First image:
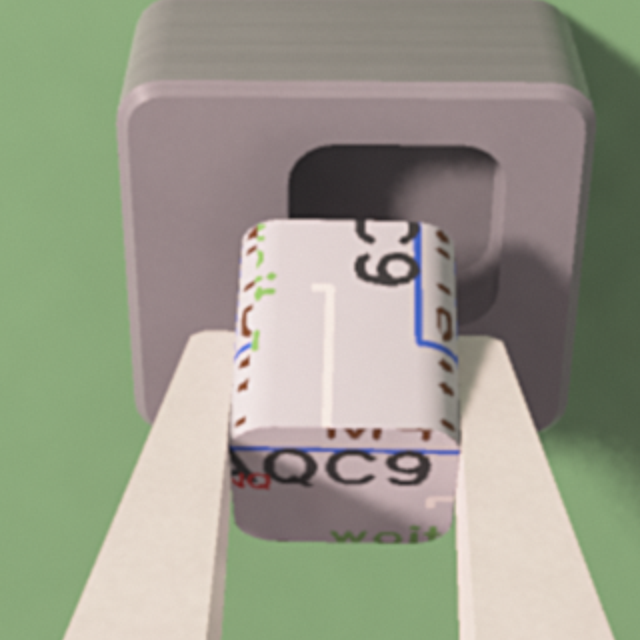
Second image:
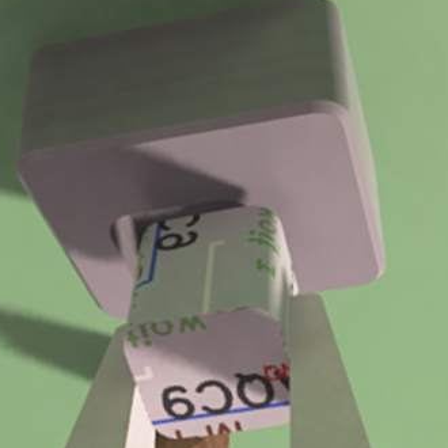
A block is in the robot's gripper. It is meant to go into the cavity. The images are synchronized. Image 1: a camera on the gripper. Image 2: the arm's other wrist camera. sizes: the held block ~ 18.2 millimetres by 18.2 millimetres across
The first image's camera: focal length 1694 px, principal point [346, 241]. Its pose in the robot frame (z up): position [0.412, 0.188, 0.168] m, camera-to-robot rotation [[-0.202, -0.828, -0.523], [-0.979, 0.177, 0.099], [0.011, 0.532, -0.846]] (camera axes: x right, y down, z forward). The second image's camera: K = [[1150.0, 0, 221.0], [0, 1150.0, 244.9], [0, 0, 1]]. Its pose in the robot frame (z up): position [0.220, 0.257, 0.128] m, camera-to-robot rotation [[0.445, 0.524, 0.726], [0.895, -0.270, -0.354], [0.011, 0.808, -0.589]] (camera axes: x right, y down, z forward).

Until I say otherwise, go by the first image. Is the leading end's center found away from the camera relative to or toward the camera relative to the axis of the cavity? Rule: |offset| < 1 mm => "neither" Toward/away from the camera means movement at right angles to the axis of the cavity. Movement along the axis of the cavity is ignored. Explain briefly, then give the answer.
The first image: leading end at [347, 285], cavity at [395, 238]
The second image: leading end at [221, 270], cavity at [192, 250]
Let g be the gap along the axis, d the offset away from the first image's camera, and s the offset to the right in the first image
s ≈ -4.4 mm
In the first image it looks 3.9 mm out along the axis: 0.53 g + 0.85 d + 0.02 s = 3.9
In the second image it looks 2.6 mm out along the axis: 0.81 g - 0.56 d + 0.19 s = 2.6
Solving: g = 5.2 mm, d = 1.4 mm
Answer: away
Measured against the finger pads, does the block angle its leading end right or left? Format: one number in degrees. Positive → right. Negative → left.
0
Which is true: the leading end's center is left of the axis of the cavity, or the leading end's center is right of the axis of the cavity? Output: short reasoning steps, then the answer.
Leading end at [347, 285], cavity at [395, 238]
Gap along the axis ≈ 5.2 mm
Pushed straight in, it lands at [346, 254]
Its miss has a component of 48.8 px left
Scale that way ≈ 11.02 px/mm
Offset = 48.8 / 11.02 = 4.4 mm
Answer: left
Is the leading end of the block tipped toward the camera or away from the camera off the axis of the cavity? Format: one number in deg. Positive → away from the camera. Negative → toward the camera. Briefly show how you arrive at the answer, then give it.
If it were straight, the block would be seen about 34° from end-on
It's seen about 53° from end-on
Its rear end leans 53 - 34 = 19° away from the camera, so its leading end points toward the camera
Answer: -19
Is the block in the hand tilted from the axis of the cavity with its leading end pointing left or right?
right
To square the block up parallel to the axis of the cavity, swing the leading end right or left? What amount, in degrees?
left, 2 degrees
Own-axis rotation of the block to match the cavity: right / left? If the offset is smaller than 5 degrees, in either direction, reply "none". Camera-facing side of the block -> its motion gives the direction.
none
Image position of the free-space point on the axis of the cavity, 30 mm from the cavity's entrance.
[409, 449]
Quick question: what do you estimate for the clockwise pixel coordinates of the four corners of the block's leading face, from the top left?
[240, 218], [456, 222], [444, 347], [248, 343]
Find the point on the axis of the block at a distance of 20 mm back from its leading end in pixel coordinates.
[343, 482]
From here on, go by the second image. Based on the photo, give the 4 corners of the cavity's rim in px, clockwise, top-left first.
[100, 219], [247, 195], [278, 279], [144, 299]
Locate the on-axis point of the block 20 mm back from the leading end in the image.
[213, 373]
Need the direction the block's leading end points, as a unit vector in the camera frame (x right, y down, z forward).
[0.05, -0.57, 0.82]
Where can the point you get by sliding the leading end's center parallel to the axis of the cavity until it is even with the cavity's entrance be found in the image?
[221, 238]
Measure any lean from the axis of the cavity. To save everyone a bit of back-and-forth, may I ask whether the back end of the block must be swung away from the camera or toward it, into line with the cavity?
Away
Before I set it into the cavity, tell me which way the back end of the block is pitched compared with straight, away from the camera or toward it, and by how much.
Toward the camera by 19°
